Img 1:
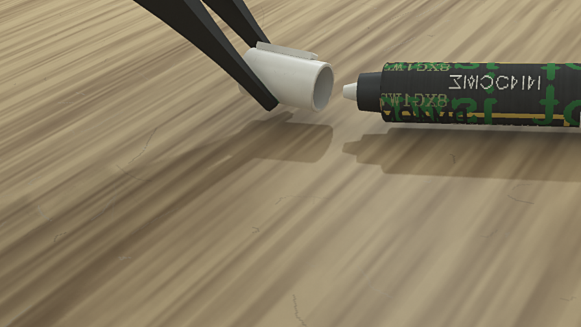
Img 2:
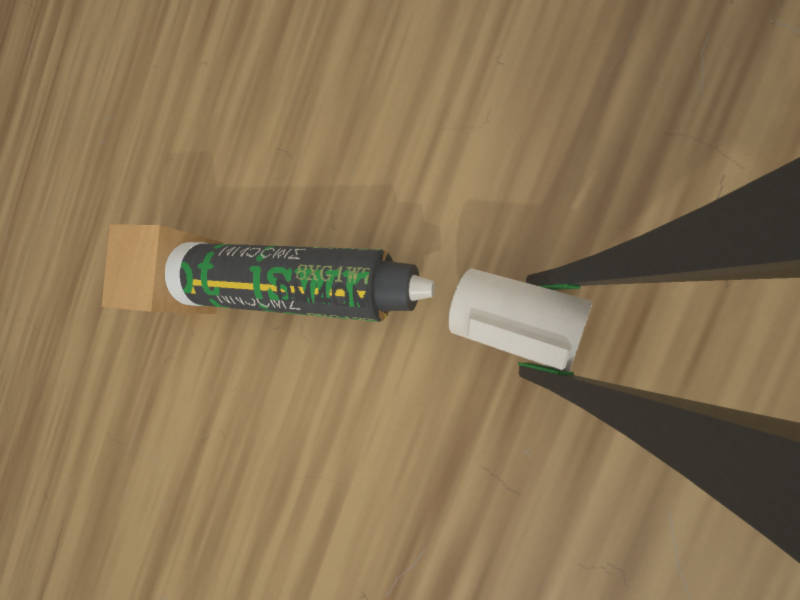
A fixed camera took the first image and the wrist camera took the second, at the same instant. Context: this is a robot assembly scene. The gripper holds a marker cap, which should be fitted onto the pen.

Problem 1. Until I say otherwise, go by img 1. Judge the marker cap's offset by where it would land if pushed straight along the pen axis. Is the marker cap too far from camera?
Yes
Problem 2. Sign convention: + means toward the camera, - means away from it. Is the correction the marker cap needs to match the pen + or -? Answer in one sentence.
The correction is +.
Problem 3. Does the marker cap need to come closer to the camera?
Yes.
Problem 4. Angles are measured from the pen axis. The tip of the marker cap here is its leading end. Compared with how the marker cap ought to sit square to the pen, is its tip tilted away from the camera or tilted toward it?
Toward it
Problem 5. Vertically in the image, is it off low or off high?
High
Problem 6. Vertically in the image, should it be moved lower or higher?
Lower
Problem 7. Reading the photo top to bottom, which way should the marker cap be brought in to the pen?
Toward the bottom
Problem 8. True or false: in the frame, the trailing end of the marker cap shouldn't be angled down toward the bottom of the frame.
False
